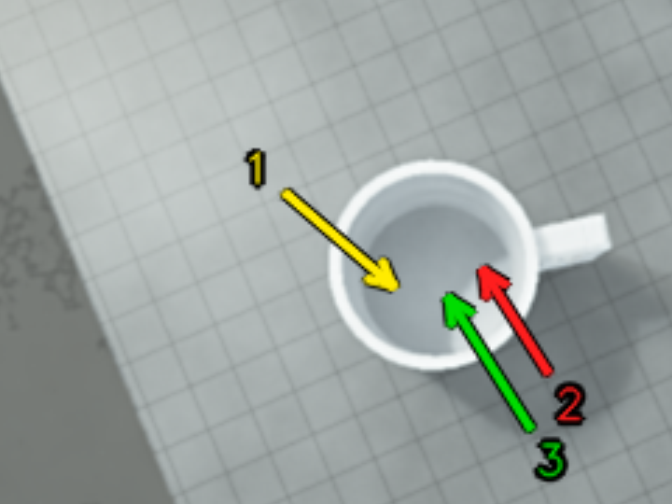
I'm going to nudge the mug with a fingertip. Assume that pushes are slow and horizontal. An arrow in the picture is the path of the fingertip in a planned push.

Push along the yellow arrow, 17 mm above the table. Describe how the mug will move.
It slides, and turns counterclockwise by about 15° (seen from above).
